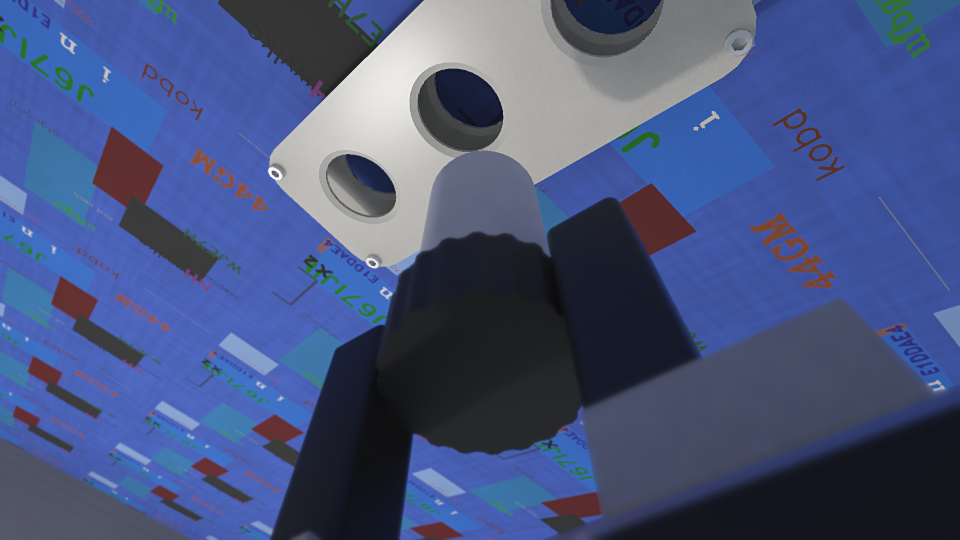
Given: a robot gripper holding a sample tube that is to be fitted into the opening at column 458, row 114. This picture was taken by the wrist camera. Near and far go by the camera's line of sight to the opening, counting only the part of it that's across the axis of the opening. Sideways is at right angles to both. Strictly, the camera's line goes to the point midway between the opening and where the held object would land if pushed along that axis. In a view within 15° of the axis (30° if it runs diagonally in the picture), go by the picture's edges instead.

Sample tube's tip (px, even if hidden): (483, 199)
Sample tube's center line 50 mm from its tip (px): (485, 346)
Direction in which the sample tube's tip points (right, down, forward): [0.00, -0.53, 0.85]
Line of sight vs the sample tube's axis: 25°
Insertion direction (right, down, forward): [0.28, -0.67, 0.69]
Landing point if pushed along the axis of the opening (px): (521, 120)

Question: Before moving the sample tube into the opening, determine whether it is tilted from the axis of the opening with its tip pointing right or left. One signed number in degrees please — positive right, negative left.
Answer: -9

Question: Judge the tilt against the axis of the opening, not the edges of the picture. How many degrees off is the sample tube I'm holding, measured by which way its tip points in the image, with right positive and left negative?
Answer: -9°

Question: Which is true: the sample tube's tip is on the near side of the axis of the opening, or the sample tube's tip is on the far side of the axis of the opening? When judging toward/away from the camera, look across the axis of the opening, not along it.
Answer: Near side

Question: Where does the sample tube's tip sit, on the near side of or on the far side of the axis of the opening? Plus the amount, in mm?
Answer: Near side, 8.3 mm

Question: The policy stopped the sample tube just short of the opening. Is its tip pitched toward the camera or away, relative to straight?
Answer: Its tip is pitched away from the camera.
